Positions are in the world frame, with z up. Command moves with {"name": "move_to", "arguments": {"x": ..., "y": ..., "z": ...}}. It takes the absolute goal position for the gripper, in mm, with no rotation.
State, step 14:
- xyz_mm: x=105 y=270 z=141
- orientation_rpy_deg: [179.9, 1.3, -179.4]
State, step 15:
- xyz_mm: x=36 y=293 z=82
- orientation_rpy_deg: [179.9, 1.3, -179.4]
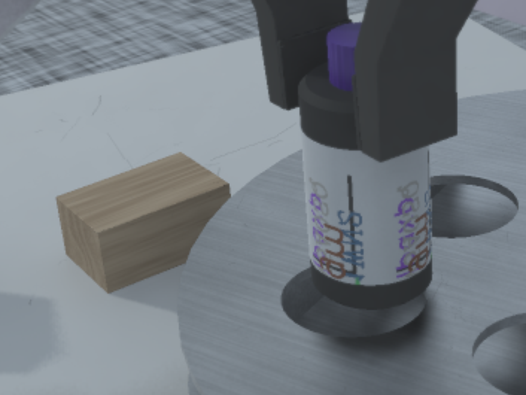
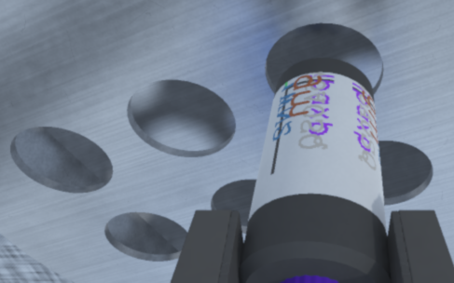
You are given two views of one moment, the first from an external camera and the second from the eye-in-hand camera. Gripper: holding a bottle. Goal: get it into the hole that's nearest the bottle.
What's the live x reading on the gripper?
36 mm
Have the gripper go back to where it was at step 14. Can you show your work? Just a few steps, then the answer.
Now at x=36 y=293 z=82
Move by x=69 y=-23 z=59
x: 36 + 69 = 105
y: 293 - 23 = 270
z: 82 + 59 = 141
Answer: {"name": "move_to", "arguments": {"x": 105, "y": 270, "z": 141}}
